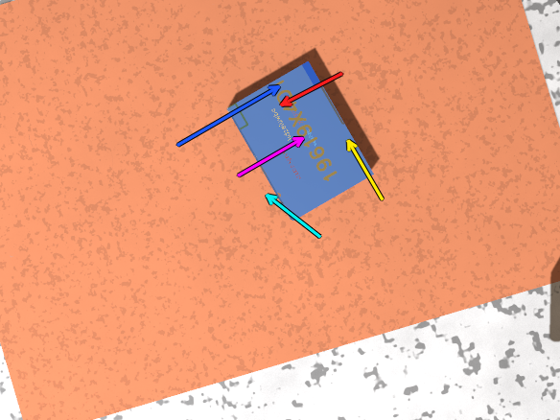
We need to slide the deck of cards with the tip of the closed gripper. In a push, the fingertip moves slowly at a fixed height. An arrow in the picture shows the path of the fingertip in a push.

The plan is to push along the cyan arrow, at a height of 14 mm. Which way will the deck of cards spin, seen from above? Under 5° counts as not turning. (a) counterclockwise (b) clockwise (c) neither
b
